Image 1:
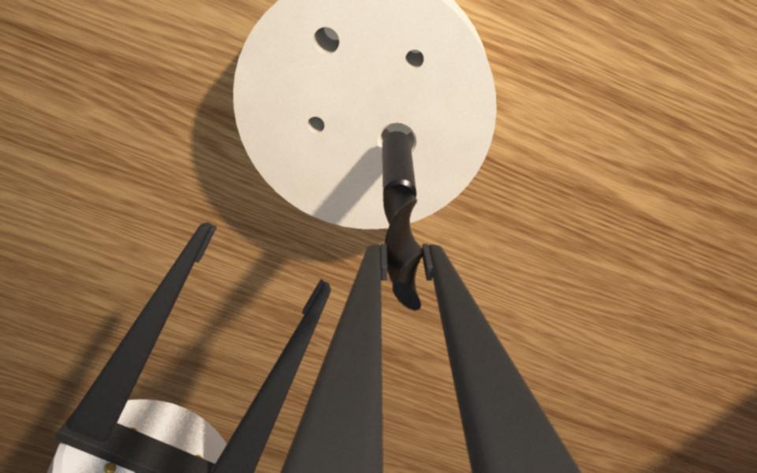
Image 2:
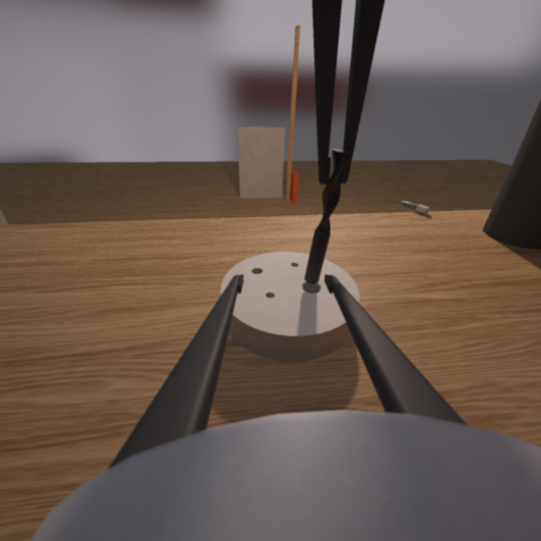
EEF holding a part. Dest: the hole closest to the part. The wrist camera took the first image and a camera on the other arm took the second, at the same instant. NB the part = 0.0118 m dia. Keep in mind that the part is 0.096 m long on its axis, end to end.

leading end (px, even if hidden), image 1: (396, 143)
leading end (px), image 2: (311, 280)
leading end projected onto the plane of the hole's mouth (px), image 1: (396, 138)
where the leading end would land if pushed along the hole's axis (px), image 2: (310, 286)
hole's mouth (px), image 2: (311, 287)
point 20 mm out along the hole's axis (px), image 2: (314, 265)
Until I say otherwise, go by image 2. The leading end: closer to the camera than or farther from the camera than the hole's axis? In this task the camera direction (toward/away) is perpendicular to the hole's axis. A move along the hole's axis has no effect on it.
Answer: farther
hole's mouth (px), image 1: (397, 141)
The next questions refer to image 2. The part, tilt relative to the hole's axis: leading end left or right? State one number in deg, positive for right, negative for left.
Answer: -5
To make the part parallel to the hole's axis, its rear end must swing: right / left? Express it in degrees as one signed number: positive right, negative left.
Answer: -5
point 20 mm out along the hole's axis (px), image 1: (394, 161)
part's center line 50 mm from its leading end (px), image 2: (325, 221)
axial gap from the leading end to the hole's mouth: 5.4 mm
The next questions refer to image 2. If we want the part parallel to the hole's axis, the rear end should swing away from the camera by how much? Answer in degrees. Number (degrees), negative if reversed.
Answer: -2
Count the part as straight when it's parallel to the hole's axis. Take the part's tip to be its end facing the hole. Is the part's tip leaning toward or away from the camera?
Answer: It's leaning toward the camera.
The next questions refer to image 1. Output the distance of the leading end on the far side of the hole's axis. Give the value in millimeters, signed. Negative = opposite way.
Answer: -1.4
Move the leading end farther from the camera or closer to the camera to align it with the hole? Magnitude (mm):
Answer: farther, 1.4 mm
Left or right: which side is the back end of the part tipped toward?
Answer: Right
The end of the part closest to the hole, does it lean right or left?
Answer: It leans left.
